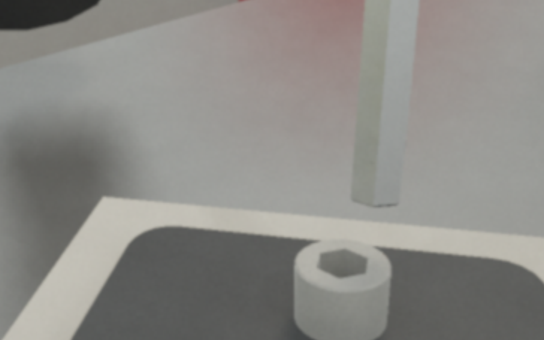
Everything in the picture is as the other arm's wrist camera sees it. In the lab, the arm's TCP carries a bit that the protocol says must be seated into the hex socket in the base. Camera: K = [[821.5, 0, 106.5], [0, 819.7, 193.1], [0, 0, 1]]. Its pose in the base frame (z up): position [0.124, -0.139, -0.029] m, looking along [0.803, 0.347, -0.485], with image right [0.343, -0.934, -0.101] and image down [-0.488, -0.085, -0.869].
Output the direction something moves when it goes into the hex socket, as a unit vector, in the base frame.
[0.00, 0.00, -1.00]
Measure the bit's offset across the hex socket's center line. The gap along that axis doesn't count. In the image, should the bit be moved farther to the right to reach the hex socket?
No
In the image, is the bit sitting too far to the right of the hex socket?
Yes
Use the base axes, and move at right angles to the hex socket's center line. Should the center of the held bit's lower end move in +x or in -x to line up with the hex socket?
-x
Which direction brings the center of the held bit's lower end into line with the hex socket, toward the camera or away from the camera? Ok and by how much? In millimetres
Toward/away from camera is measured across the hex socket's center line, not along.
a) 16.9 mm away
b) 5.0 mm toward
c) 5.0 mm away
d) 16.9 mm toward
b
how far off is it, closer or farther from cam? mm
farther, 5.0 mm
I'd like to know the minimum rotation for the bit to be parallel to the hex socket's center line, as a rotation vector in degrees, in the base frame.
[0, -10, 0]
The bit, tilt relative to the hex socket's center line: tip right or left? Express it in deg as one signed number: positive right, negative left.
-1.1
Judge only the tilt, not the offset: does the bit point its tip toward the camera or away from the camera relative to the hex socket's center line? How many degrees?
10.4° toward
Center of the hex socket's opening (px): [342, 263]
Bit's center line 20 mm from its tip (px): [384, 94]
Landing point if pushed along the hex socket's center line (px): [372, 250]
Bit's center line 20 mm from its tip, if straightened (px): [382, 100]
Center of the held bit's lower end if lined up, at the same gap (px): [344, 212]
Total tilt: 10.4°
